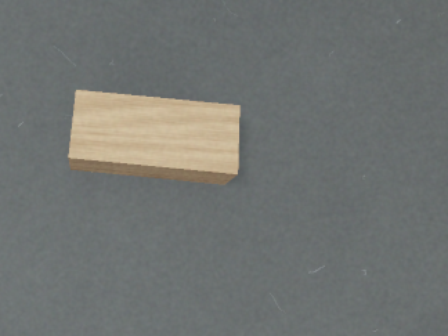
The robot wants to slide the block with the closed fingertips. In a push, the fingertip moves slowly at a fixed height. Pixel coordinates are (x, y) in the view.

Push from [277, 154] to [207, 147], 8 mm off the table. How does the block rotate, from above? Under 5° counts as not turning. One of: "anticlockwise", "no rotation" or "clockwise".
no rotation
